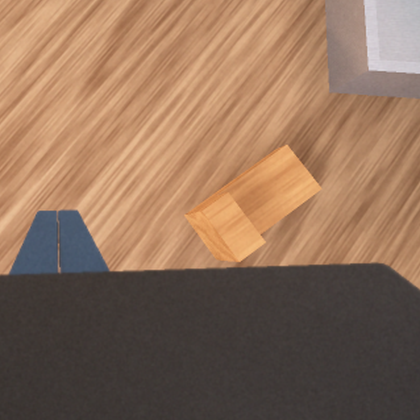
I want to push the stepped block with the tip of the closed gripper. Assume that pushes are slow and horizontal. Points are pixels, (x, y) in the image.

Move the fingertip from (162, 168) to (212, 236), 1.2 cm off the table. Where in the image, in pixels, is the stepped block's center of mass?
(245, 208)

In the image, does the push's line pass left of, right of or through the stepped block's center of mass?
Left of it

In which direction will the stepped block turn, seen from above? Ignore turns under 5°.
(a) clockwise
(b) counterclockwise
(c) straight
b
